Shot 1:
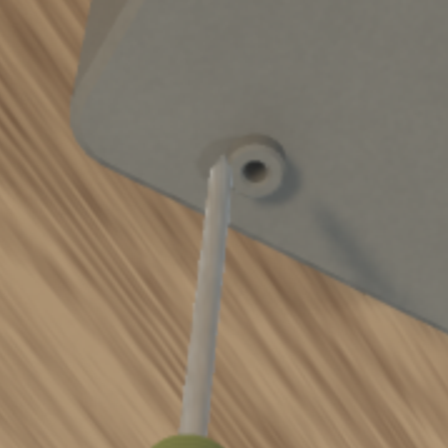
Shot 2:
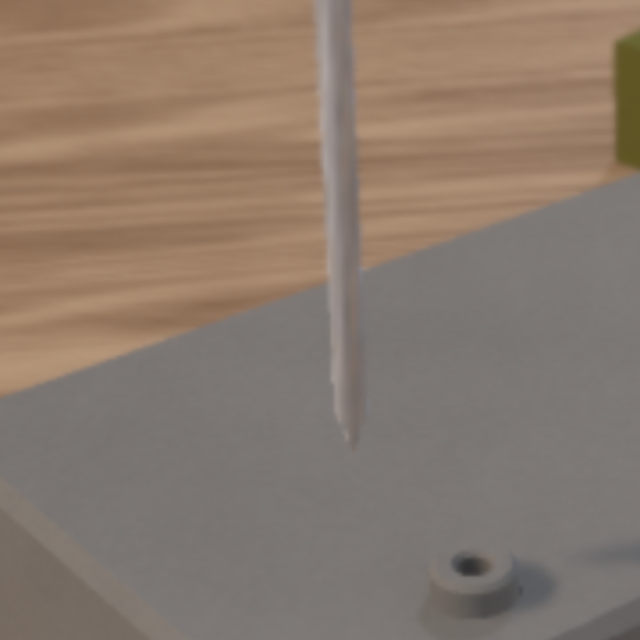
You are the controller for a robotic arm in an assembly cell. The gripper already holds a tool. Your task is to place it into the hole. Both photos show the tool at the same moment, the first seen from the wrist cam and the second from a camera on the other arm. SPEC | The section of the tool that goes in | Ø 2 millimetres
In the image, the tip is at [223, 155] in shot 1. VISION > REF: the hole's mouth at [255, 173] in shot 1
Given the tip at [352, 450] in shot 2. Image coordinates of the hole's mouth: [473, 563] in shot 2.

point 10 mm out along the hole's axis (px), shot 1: [254, 229]
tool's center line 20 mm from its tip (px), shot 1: [209, 289]
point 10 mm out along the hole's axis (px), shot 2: [468, 430]
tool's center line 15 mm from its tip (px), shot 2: [343, 241]
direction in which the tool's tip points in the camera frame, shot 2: [-0.06, 0.82, 0.57]
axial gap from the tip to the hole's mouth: 9 mm
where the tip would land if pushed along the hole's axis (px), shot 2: [361, 564]
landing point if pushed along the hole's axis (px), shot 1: [225, 109]
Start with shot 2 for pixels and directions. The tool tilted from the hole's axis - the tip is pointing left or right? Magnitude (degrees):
1° left
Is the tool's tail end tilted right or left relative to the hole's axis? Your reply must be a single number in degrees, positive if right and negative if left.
1
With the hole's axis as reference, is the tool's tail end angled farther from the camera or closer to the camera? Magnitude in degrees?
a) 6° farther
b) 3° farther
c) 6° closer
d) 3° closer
d
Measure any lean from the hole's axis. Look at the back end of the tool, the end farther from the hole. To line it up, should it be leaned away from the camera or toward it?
Away
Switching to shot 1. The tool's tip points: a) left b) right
b
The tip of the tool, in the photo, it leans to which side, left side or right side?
right
